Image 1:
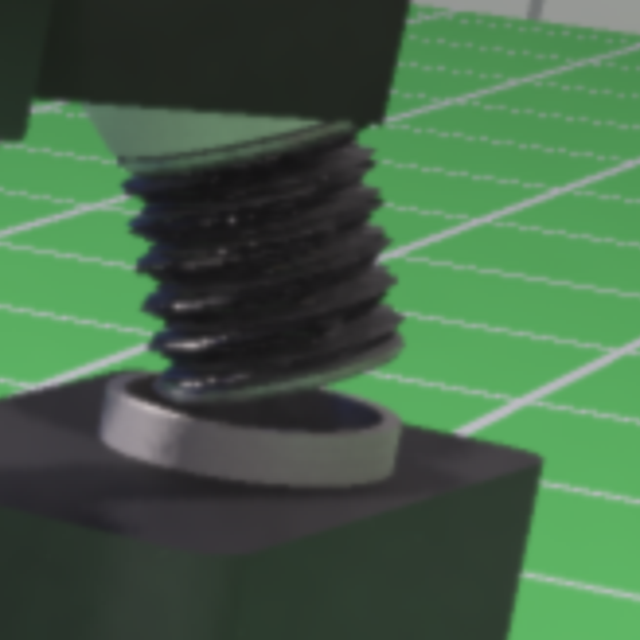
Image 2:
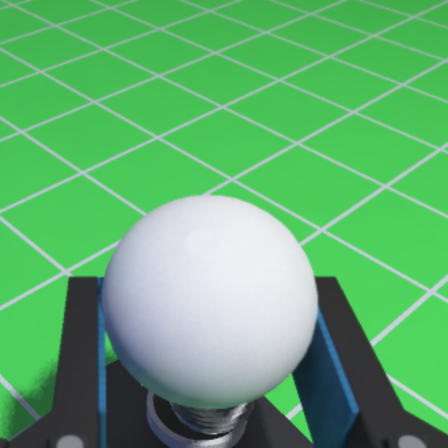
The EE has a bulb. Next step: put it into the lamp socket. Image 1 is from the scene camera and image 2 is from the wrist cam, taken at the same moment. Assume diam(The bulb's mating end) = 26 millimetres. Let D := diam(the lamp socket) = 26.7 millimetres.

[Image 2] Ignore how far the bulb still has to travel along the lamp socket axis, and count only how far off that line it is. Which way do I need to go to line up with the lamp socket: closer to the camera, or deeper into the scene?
Closer to the camera.
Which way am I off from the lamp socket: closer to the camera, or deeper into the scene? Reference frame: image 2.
Deeper into the scene.
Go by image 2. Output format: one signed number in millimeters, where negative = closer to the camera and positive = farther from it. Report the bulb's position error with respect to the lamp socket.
1.3
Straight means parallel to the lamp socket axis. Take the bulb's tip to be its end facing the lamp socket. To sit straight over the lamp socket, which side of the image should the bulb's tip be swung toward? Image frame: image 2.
Left
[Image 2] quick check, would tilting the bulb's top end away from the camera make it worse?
no
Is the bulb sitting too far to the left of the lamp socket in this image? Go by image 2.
No
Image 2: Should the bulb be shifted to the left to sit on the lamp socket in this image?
Yes
